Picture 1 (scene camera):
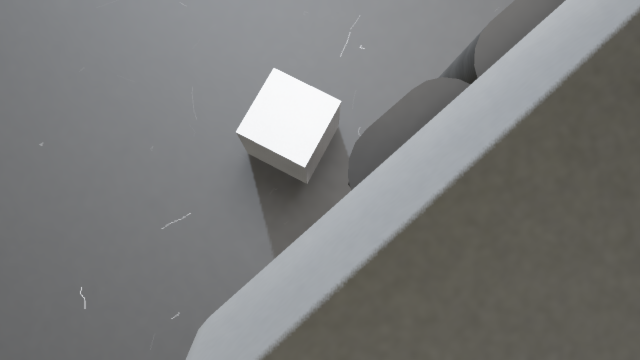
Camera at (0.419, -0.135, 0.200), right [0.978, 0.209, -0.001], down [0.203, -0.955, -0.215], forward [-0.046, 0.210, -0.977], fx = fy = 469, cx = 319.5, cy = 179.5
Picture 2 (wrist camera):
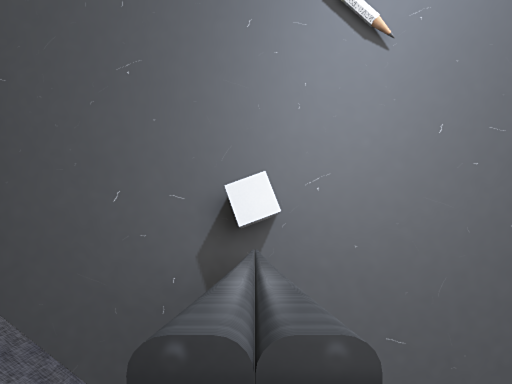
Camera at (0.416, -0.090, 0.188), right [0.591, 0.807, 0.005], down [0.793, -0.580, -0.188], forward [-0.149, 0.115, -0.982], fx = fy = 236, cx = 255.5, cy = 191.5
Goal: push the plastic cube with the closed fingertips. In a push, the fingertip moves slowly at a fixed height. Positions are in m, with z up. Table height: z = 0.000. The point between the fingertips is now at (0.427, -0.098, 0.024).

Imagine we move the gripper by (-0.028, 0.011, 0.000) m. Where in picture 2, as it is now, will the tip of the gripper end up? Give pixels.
(243, 214)

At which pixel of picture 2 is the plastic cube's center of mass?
(252, 201)

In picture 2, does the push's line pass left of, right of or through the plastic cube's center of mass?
Left of it

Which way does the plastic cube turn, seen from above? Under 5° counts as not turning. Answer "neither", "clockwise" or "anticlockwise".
clockwise
